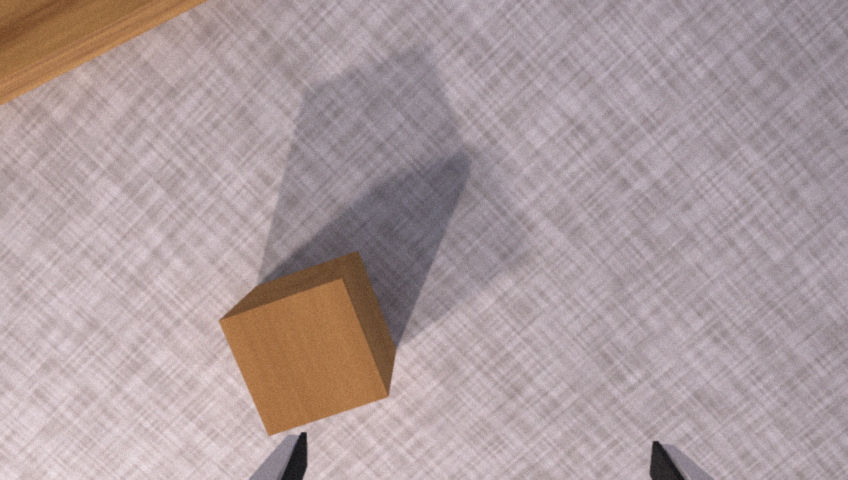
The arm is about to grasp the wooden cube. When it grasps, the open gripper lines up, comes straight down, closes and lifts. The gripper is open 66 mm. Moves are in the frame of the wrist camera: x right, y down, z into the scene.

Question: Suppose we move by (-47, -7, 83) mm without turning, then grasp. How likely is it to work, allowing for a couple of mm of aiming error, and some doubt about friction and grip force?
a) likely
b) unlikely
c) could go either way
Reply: a

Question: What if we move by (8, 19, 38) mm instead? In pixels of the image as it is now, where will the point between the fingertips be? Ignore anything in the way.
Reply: (497, 478)

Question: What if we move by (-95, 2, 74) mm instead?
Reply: (152, 379)
